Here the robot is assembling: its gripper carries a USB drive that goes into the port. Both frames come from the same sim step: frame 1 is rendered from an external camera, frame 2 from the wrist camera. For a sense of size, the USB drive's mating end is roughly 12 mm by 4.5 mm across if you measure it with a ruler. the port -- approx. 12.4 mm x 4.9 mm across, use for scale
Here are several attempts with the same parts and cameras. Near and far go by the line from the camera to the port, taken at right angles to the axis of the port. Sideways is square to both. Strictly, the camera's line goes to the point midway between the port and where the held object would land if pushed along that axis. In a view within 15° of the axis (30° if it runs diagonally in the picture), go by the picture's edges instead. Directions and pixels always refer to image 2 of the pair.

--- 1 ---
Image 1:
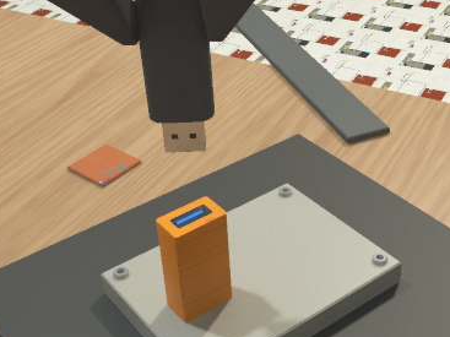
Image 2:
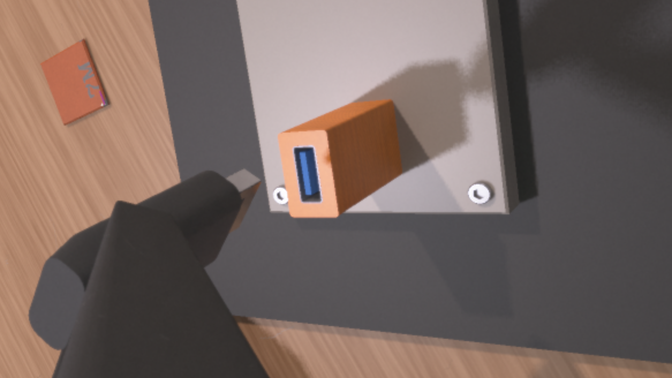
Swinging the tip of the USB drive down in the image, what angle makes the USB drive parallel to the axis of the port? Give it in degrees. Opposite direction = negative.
2

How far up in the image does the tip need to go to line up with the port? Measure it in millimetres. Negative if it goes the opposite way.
-2

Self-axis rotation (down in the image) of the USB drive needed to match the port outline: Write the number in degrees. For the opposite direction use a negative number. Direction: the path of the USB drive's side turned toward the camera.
-36

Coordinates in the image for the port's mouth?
(307,174)

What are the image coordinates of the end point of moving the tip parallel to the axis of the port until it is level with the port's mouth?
(299,168)

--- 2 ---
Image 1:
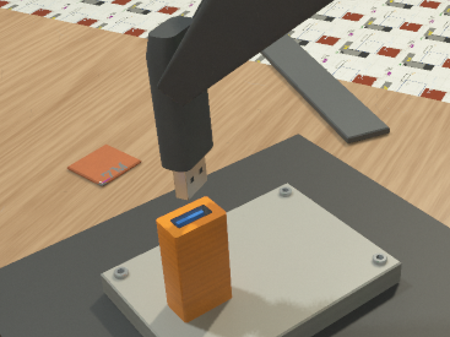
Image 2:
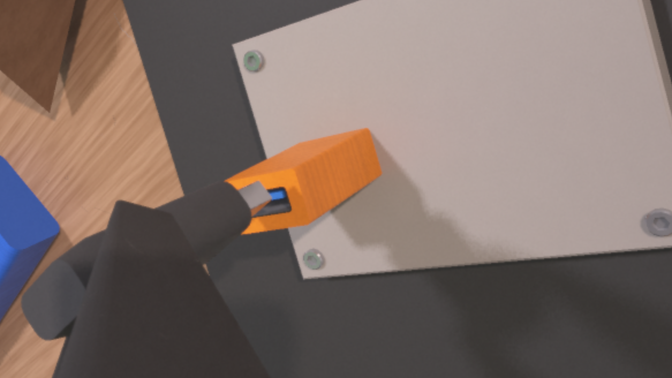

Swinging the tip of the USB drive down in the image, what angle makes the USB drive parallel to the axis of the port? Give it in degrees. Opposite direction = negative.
-2

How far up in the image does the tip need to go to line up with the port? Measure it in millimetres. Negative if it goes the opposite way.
-1

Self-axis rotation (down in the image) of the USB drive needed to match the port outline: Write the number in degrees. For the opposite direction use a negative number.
26

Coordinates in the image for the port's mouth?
(262,203)

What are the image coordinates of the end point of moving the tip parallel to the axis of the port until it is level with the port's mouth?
(268,193)

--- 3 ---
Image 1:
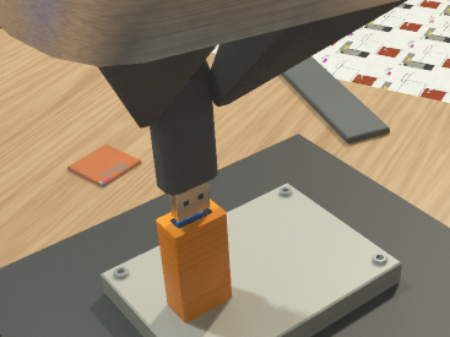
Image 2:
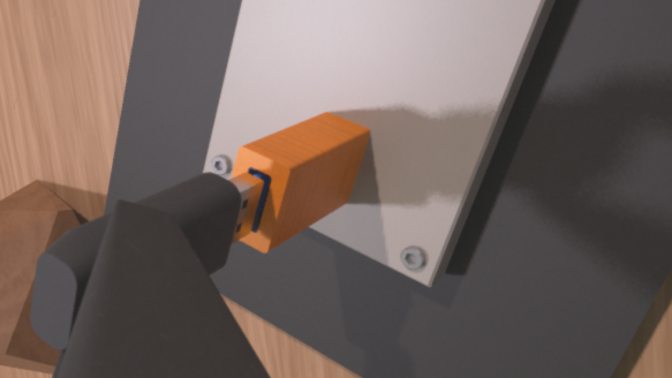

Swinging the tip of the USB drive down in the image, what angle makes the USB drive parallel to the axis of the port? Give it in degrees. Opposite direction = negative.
0

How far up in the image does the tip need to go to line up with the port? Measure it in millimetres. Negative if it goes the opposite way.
0

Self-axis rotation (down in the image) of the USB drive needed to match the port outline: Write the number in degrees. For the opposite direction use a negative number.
0

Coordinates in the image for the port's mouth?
(253,200)

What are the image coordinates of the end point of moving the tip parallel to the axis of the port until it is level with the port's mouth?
(253,200)

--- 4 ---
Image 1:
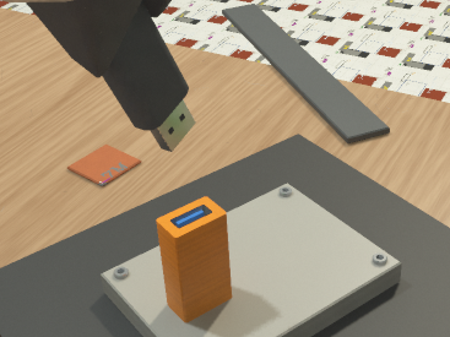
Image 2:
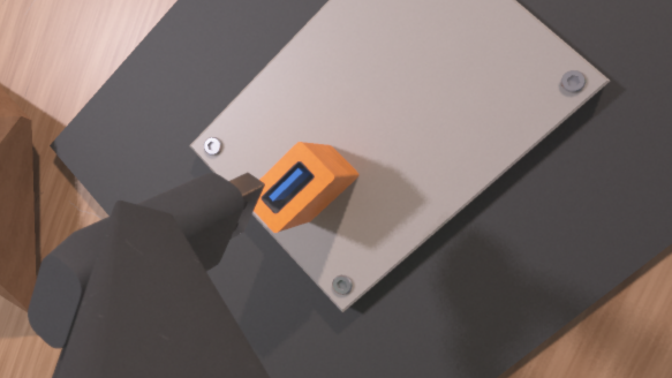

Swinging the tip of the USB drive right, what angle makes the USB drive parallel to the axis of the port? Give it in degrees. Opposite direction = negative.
-16

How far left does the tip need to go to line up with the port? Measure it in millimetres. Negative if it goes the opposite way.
-1

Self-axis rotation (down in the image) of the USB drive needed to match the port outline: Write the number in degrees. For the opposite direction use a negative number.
15

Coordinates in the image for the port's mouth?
(287,187)

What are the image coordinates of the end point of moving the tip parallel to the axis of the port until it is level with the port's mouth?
(283,196)

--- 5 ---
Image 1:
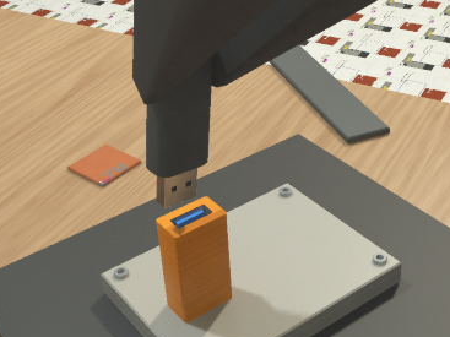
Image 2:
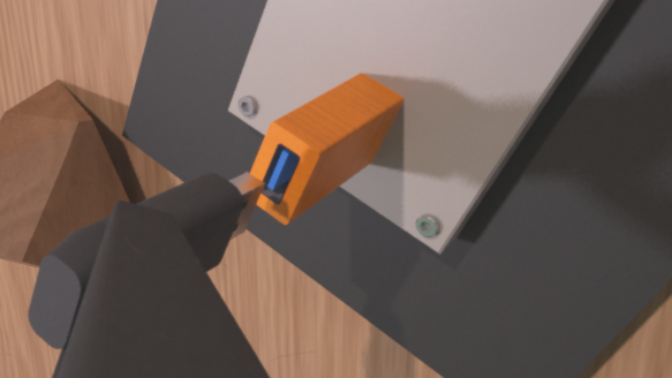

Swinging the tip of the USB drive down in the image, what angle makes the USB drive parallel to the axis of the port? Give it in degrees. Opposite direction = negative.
-3

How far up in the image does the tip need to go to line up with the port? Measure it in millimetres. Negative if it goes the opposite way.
1

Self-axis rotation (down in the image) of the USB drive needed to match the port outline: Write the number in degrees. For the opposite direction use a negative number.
3

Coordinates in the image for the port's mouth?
(279,174)

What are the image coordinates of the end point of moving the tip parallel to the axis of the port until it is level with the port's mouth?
(268,187)

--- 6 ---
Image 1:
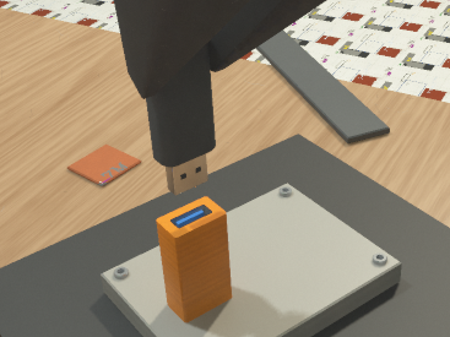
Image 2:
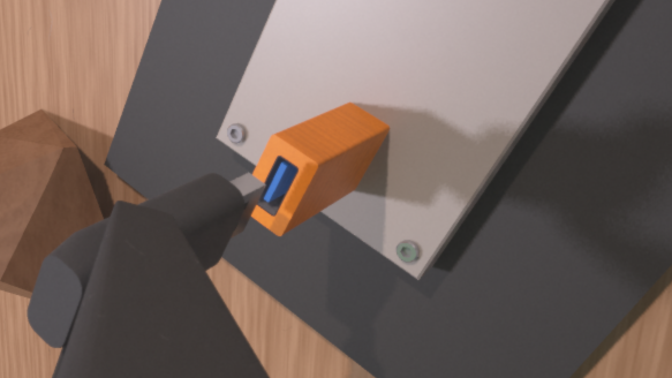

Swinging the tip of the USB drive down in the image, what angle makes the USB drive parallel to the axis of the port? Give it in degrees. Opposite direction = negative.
0

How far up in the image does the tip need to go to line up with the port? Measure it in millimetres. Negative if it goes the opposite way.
0

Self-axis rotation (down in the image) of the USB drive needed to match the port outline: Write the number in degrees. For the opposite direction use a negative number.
0

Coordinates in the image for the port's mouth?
(276,186)

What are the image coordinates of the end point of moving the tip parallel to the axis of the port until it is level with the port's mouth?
(276,186)
